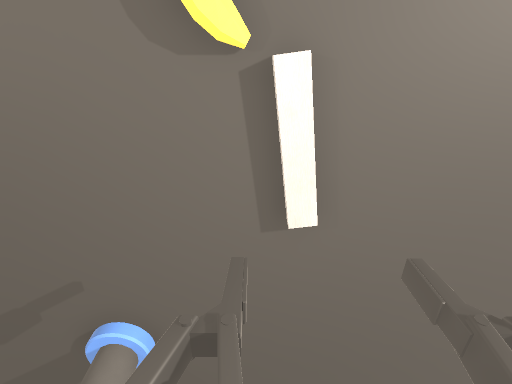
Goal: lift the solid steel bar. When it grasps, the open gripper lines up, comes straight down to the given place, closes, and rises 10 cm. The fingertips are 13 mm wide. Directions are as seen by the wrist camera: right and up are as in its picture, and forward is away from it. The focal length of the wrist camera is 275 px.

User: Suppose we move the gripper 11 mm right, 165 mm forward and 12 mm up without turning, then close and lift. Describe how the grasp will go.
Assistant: It swings in the fingers, since they grip too far from its center of mass.

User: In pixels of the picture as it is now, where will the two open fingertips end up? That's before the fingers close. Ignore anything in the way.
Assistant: [261, 215] and [333, 216]

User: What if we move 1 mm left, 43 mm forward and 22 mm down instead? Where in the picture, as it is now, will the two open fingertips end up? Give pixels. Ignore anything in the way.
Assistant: [248, 283] and [368, 284]

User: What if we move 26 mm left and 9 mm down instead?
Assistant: [195, 284] and [352, 285]
